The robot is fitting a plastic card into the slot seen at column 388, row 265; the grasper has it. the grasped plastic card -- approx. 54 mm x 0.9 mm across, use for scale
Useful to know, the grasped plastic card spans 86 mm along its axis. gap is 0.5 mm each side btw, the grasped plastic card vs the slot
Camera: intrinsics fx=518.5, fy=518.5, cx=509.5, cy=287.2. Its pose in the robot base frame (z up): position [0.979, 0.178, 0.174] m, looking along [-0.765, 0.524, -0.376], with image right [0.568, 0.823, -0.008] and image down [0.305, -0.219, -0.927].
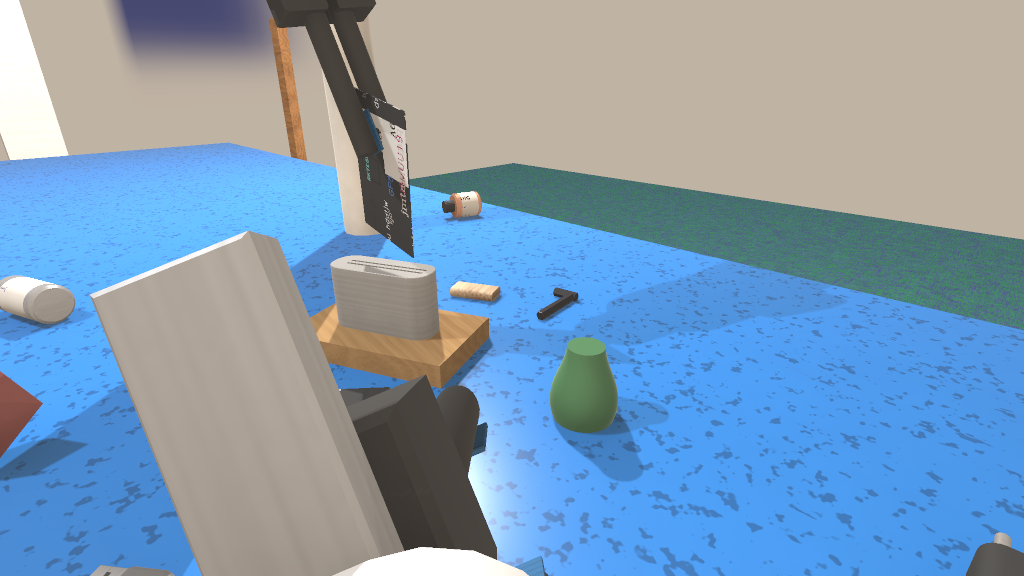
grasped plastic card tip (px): [388, 239]
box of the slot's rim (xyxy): [352, 259, 426, 270]
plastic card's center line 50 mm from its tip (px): [381, 162]
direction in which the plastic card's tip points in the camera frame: [-0.06, 0.81, 0.59]
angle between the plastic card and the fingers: 34°
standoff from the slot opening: 16.6 mm
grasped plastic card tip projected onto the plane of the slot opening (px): [391, 264]
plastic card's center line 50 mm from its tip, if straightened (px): [380, 157]
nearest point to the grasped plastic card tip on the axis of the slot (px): [385, 239]
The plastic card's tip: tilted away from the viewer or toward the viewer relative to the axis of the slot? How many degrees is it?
away, 14°
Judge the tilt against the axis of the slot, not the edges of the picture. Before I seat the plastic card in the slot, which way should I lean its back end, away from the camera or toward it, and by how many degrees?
Away from the camera, by 14 degrees.
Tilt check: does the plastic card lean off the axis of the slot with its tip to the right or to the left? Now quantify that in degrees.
0°
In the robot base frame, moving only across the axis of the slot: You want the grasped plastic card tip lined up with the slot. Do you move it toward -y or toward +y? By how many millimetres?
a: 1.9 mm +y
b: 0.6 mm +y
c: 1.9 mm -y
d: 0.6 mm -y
c
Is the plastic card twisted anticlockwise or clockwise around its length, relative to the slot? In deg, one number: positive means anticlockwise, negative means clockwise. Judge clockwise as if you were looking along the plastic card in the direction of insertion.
-25
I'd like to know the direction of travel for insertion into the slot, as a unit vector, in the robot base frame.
[0.00, 0.00, -1.00]
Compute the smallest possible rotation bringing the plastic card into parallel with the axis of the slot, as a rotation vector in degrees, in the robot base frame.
[-5, -14, 0]
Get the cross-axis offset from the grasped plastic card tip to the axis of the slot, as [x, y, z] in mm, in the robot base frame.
[-0.1, -1.9, 0.0]
